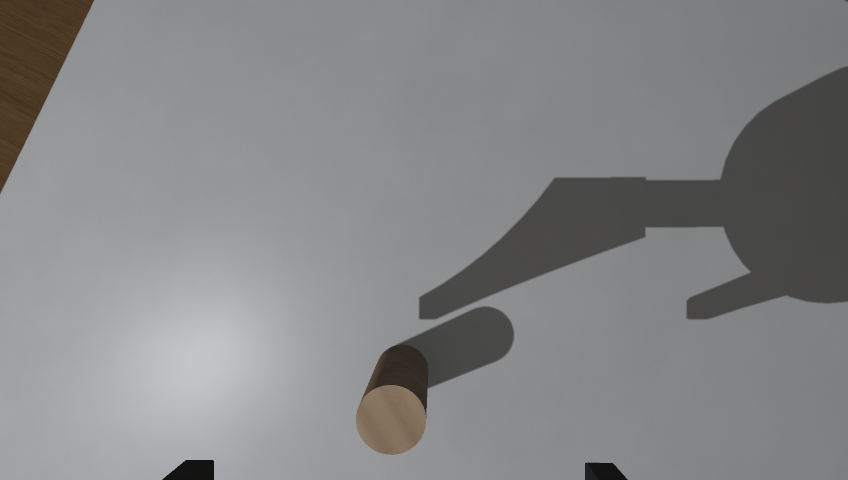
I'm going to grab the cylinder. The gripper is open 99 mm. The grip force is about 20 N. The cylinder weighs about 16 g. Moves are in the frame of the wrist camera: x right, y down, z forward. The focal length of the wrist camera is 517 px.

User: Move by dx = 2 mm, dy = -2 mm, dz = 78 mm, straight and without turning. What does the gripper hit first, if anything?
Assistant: Nothing

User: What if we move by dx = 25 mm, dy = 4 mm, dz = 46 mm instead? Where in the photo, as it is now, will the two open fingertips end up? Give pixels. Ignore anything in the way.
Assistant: (336, 427) and (615, 428)

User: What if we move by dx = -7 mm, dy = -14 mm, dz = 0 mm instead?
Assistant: (186, 420) and (557, 422)
